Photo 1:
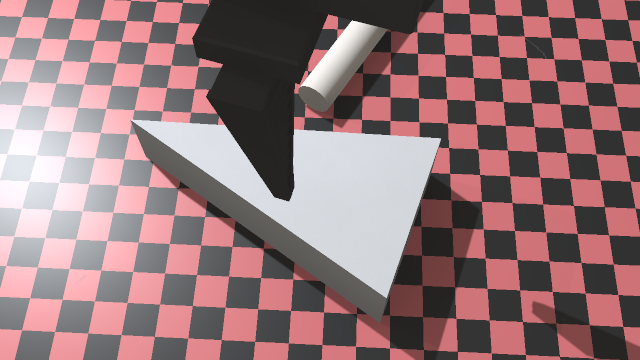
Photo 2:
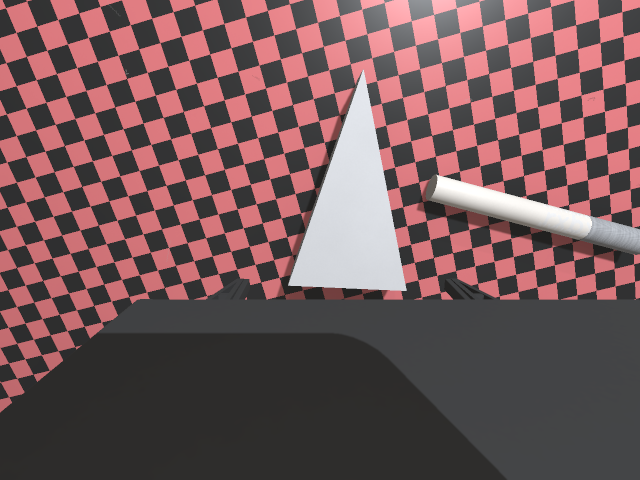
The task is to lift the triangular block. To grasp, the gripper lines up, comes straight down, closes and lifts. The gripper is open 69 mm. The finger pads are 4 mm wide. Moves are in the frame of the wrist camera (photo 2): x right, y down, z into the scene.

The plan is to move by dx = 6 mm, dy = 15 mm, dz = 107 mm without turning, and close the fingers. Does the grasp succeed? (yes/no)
no

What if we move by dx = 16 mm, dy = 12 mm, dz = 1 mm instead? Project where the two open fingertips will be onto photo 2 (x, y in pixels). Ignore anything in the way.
(296, 316) and (489, 316)

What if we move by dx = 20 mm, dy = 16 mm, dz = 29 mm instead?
(309, 312) and (466, 312)

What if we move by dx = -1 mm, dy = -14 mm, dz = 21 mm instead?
(258, 243) and (425, 243)

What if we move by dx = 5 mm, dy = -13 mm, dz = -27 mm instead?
(248, 249) and (495, 249)

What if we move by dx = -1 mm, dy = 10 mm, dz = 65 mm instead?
(272, 287) and (400, 287)

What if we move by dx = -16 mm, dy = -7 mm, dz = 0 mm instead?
(206, 264) and (400, 264)

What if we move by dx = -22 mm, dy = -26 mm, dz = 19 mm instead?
(205, 214) and (374, 214)

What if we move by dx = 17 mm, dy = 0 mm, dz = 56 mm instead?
(303, 270) and (438, 270)
